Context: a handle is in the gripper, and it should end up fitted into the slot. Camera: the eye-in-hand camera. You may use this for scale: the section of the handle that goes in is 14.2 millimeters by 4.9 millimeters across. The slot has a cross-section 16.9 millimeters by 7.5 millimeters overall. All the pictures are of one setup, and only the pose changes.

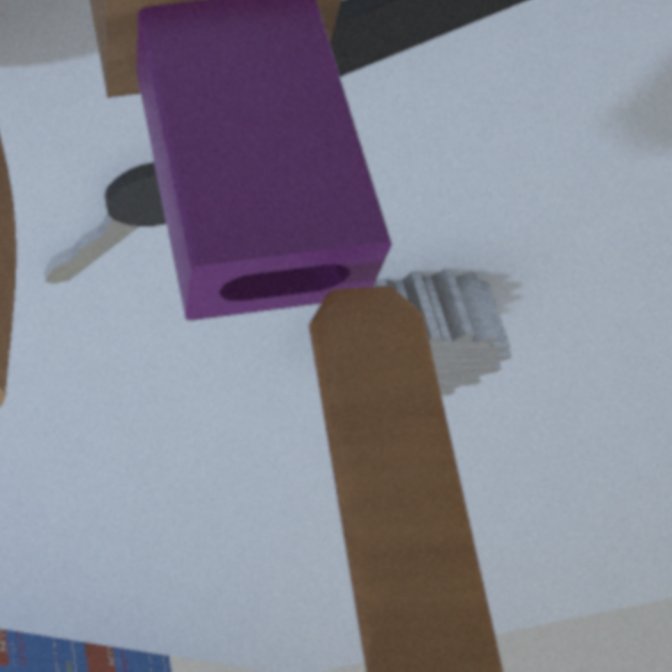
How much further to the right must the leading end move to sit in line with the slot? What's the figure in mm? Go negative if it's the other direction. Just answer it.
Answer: -8.7
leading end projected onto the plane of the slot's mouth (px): [354, 271]
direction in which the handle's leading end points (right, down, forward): [-0.04, -0.87, 0.49]
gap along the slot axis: 3.0 mm

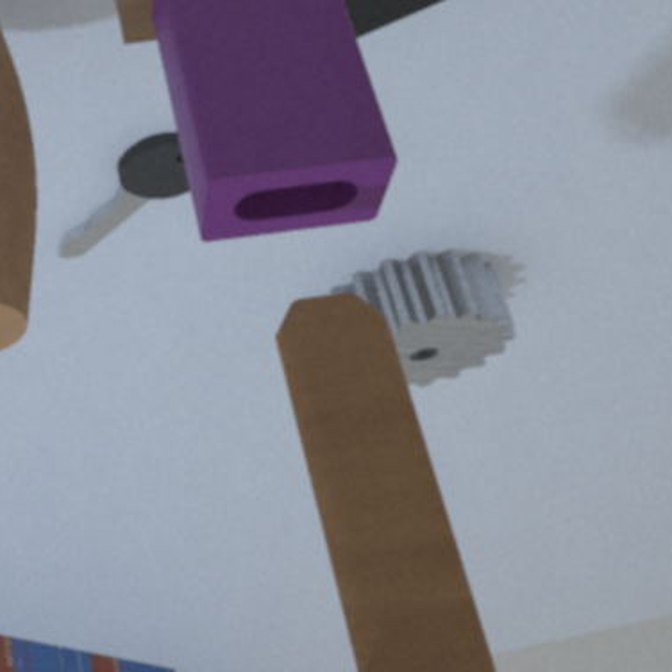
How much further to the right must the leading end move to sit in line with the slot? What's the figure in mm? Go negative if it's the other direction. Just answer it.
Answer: 0.0
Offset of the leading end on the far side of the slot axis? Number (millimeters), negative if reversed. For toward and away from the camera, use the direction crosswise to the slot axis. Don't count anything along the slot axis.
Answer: 0.0
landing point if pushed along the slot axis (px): [295, 201]
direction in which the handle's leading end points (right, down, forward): [-0.13, -0.85, 0.51]
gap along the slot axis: 15.2 mm

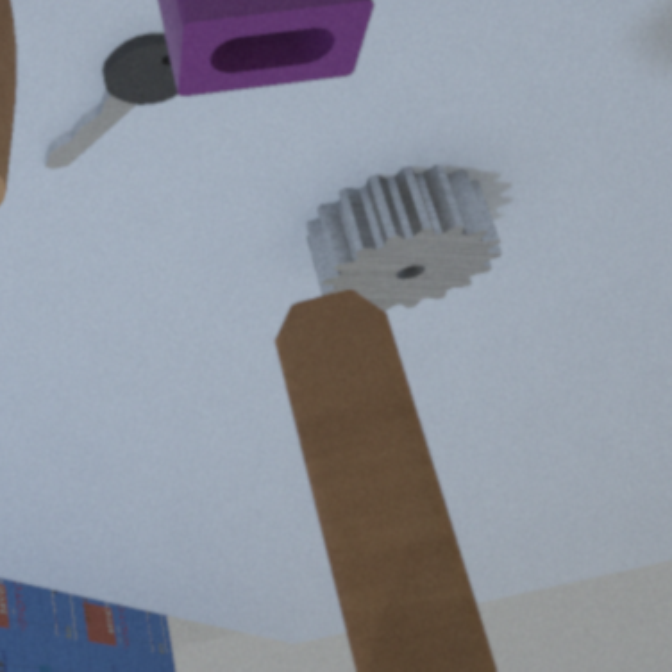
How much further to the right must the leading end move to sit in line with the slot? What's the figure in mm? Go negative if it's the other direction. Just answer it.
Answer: 2.2
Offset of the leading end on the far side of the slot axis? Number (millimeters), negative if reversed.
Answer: 9.5
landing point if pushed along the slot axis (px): [267, 94]
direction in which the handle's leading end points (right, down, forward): [-0.13, -0.85, 0.51]
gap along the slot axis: 32.8 mm

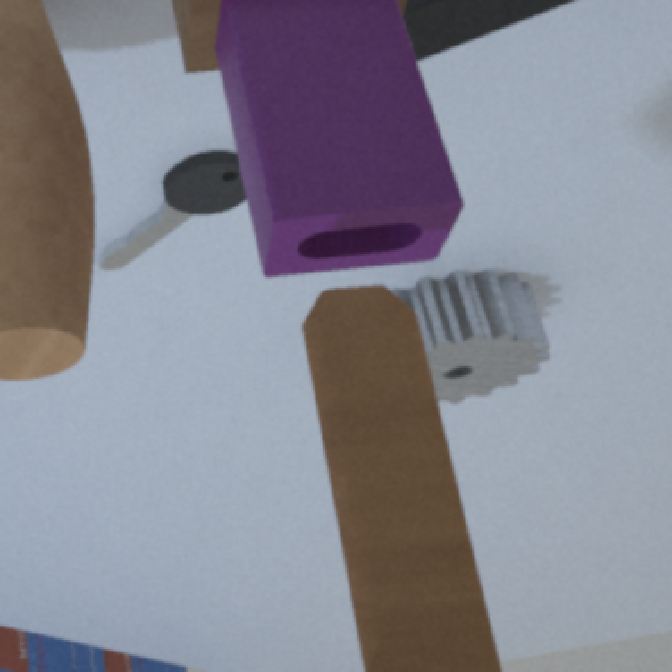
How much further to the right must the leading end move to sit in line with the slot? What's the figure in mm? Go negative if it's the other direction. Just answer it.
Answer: 2.4
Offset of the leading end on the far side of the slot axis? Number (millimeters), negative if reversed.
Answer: -7.4
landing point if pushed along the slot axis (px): [334, 220]
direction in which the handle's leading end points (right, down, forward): [-0.06, -0.87, 0.49]
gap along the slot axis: 10.6 mm

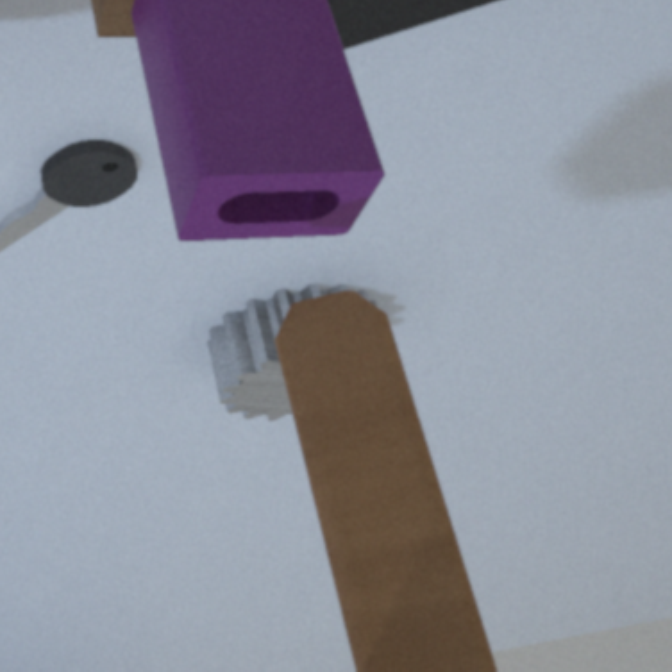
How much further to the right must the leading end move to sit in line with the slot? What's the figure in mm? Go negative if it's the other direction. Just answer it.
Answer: -2.3
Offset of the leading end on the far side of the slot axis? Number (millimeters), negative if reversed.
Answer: 1.0
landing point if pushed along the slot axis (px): [296, 206]
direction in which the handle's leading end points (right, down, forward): [-0.13, -0.85, 0.51]
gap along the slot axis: 14.4 mm

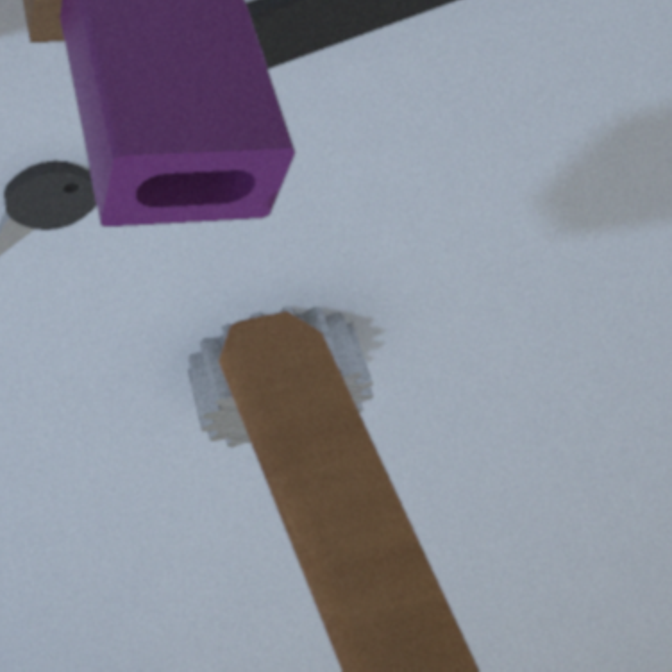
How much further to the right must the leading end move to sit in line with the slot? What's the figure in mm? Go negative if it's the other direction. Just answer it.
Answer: -3.5
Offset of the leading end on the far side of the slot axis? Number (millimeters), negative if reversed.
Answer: 3.3
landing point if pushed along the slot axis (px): [224, 195]
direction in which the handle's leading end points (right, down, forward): [-0.27, -0.80, 0.54]
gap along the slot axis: 20.5 mm

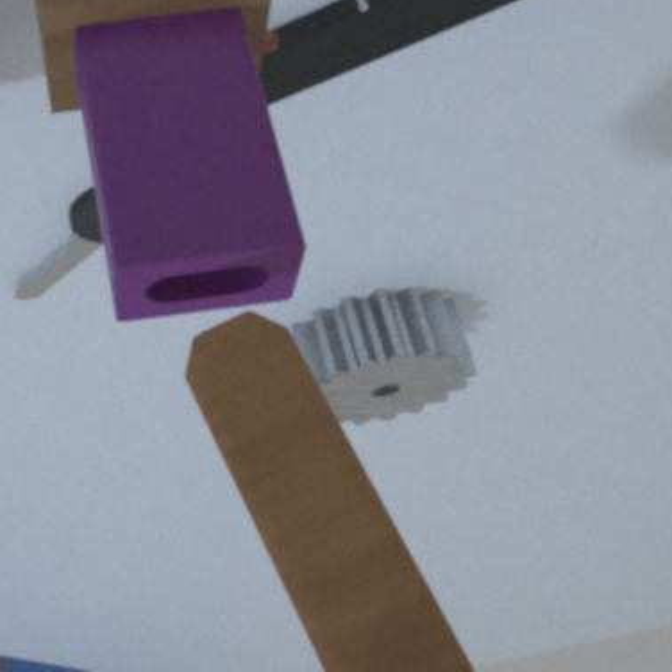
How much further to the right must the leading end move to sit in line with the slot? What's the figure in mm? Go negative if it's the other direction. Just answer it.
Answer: -0.7
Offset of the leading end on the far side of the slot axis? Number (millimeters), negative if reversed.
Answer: -4.7
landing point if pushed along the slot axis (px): [209, 267]
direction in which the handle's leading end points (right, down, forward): [-0.35, -0.79, 0.50]
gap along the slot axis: 8.8 mm

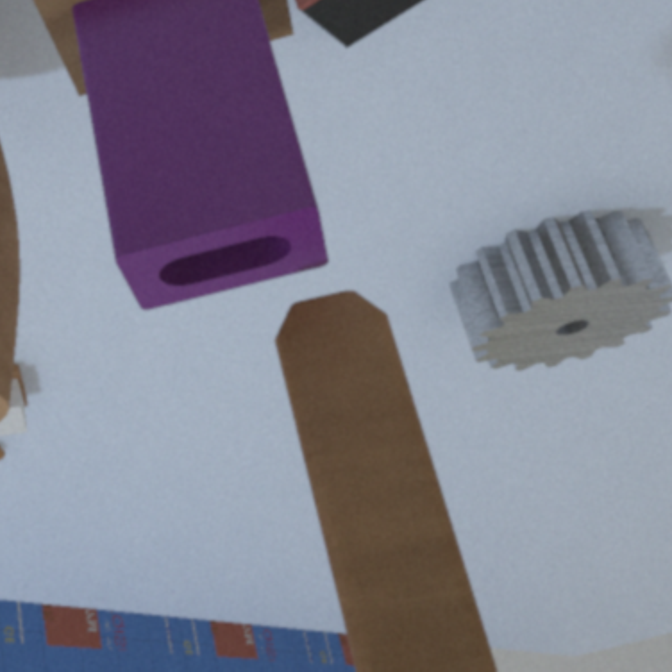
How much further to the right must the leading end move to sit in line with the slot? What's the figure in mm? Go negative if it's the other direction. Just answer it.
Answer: -10.6
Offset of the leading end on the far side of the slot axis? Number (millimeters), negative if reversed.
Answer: 8.0
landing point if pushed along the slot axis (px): [314, 270]
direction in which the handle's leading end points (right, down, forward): [-0.13, -0.85, 0.51]
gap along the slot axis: 4.5 mm
